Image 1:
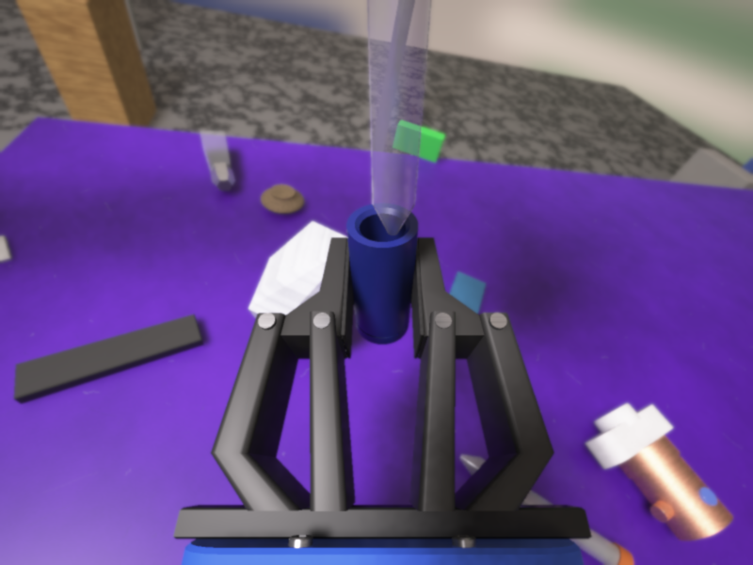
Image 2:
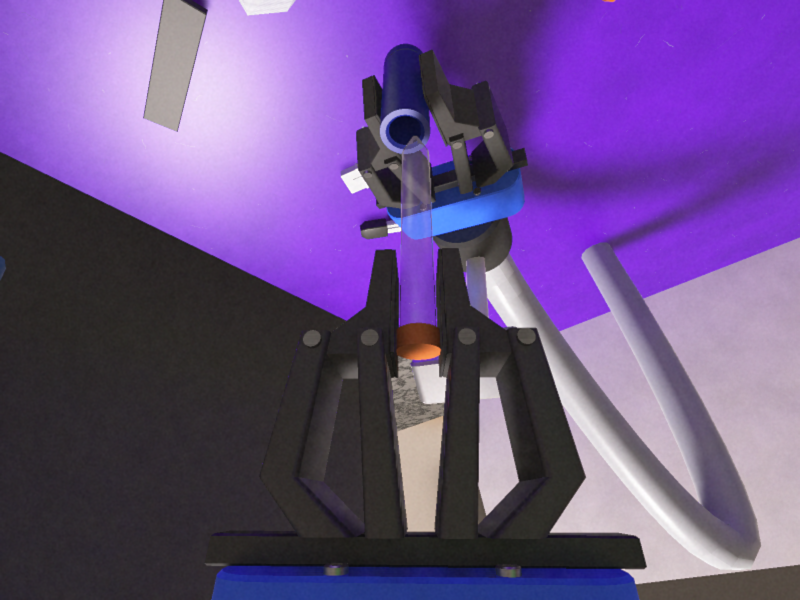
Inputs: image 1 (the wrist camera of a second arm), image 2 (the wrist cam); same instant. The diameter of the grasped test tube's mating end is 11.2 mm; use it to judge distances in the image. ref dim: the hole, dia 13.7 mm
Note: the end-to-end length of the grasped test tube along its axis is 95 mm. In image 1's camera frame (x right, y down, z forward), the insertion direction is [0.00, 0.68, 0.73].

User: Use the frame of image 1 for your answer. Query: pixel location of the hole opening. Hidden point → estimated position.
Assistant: (382, 223)

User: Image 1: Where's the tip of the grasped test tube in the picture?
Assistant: (392, 232)

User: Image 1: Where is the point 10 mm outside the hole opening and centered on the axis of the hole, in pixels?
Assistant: (382, 194)

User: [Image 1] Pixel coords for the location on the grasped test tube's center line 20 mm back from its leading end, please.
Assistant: (394, 167)

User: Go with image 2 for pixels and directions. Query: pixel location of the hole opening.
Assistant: (405, 132)

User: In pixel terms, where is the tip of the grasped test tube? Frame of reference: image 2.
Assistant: (415, 138)

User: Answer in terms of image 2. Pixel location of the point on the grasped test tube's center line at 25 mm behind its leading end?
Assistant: (415, 180)

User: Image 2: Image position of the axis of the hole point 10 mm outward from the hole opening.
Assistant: (405, 148)

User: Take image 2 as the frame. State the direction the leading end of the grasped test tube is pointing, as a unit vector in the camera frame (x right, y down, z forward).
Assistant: [0.00, -0.87, 0.49]

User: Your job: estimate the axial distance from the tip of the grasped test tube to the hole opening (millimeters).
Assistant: 0

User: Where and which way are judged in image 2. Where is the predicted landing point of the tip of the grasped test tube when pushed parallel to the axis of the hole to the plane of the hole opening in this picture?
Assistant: (415, 138)

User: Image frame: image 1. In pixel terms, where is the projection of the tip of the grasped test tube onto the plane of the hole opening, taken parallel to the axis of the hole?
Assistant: (392, 232)

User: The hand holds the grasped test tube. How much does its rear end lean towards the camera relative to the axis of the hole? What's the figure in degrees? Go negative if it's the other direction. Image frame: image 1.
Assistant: 0

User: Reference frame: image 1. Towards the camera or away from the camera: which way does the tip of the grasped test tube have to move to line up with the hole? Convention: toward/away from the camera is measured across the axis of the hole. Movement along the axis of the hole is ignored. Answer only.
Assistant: Away
